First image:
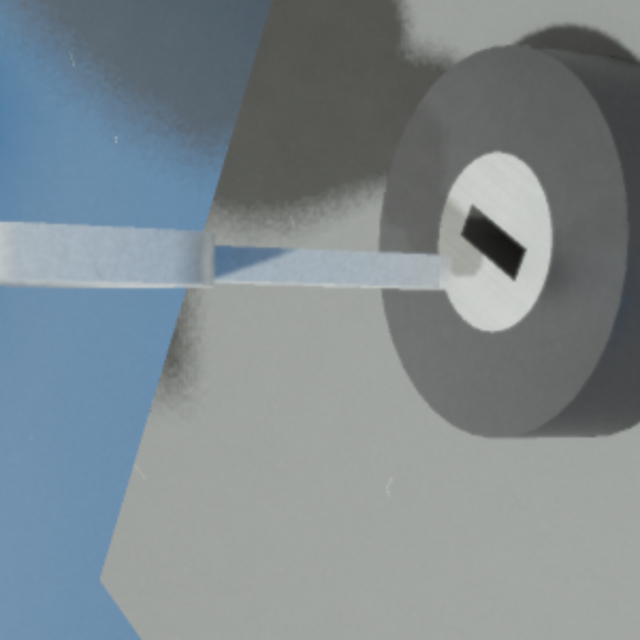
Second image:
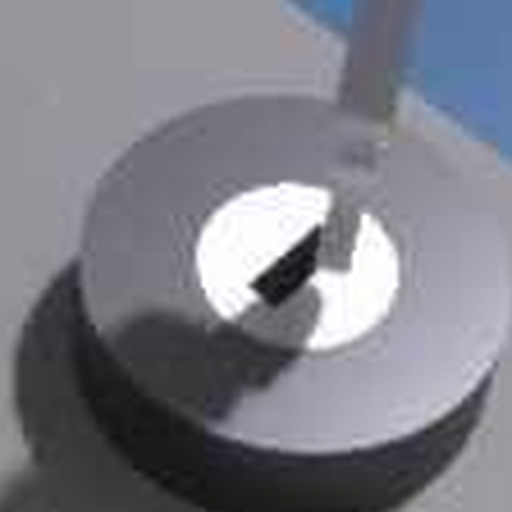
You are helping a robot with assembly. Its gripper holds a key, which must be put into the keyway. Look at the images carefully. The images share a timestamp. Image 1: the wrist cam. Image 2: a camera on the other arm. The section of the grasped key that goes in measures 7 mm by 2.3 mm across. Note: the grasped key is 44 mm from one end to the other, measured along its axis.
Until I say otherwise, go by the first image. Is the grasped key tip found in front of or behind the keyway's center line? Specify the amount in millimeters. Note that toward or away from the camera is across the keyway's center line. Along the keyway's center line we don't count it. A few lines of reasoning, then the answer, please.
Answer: The first image: tip at (442, 273), keyway at (493, 242)
The second image: tip at (334, 261), keyway at (297, 265)
Let g be the gap along the axis, d the offset away from the first image's camera, and s the offset downward in the first image
s ≈ 2.4 mm
In the first image it looks 3.6 mm out along the axis: 0.78 g + 0.63 d - 0.01 s = 3.6
In the second image it looks 0.8 mm out along the axis: 0.59 g - 0.8 d - 0.07 s = 0.8
Solving: g = 3.5 mm, d = 1.4 mm
Answer: Behind, 1.4 mm

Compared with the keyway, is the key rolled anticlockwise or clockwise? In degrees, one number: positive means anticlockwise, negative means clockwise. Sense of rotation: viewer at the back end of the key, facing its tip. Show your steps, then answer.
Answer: Across its tip, its midline runs from (442, 289) to (442, 257)
Matched to the keyway, that would run from (437, 287) to (447, 259)
So it's rolled about 29° anticlockwise
Answer: 29
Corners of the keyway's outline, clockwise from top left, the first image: (472, 203), (527, 249), (515, 282), (460, 235)
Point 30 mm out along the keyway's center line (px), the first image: (131, 224)
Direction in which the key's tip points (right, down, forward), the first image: [0.82, 0.01, 0.57]
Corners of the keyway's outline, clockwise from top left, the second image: (244, 285), (318, 222), (348, 245), (275, 310)
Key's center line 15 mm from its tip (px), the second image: (367, 114)
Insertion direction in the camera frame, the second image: [-0.10, 0.59, 0.80]
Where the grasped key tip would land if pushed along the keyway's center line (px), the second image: (327, 292)
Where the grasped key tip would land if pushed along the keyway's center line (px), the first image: (480, 274)
